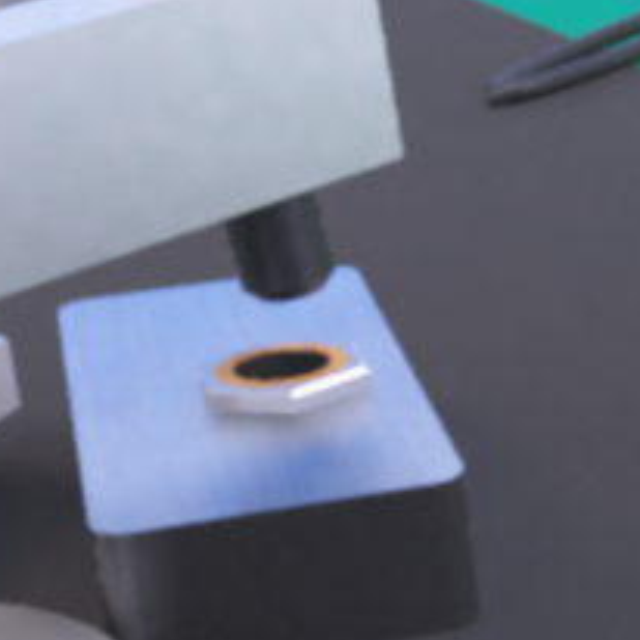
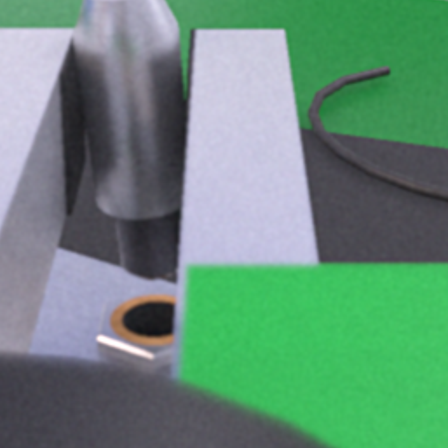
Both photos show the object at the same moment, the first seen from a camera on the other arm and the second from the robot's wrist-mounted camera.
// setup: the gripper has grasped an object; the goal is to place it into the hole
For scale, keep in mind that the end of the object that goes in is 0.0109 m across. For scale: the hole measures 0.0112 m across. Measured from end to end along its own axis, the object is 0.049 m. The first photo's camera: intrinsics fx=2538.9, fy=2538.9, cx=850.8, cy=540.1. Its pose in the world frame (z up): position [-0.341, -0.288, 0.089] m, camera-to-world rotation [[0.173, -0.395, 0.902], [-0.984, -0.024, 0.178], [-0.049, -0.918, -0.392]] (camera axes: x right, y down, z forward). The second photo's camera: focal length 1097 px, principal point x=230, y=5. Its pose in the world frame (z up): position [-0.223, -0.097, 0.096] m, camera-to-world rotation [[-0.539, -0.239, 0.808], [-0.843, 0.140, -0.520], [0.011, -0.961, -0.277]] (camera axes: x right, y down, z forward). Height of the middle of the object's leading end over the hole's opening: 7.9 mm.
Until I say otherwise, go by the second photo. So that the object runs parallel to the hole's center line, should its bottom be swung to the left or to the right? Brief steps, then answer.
Bottom at x=155, y=266
30 mm back along its center line: x=134, y=101
If it were straight, that would be at x=154, y=95
The difference has a component of 19.5 px to the left
At about 6.45 px/mm, that's 19.5 / 6.45 = 3.0 mm
Its upper end leans asin(3.0 / 30) = 6° that way, so its bottom points to the right
Answer: left
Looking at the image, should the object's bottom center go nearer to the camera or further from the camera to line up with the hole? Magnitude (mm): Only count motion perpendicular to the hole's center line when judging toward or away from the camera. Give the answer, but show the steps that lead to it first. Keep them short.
The second photo: bottom at x=155, y=266, hole at x=155, y=319
The first photo: bottom at x=292, y=292, hole at x=281, y=365
Let g be the gap along the axis, d the offset away from the second photo's camera, and s the offset to the right in the second photo
s ≈ 0.0 mm
In the second photo it looks 8.3 mm out along the axis: 0.85 g + 0.53 d = 8.3
In the first photo it looks 2.3 mm across the axis (right is positive): 0.8 d + 0.6 s = 2.3
Solving: g = 8.0 mm, d = 2.9 mm
Answer: nearer, 2.9 mm
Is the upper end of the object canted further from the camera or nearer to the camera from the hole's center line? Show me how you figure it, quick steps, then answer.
If it were straight, the object would be seen about 61° from end-on
It's seen about 57° from end-on
Its upper end leans 61 - 57 = 4° nearer to the camera, so its bottom points further from the camera
Answer: nearer
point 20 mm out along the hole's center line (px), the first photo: x=257, y=194
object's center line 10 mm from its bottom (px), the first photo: x=269, y=207
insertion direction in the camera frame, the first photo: [0.05, 0.92, 0.39]
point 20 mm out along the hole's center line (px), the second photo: x=154, y=207
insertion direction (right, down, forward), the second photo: [-0.01, 0.96, 0.28]
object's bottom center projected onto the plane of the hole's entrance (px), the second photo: x=155, y=309
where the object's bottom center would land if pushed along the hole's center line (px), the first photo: x=301, y=358
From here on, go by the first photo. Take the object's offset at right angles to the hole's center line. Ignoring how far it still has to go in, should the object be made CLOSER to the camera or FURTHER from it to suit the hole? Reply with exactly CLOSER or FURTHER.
CLOSER
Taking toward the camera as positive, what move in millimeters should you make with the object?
1.7 mm
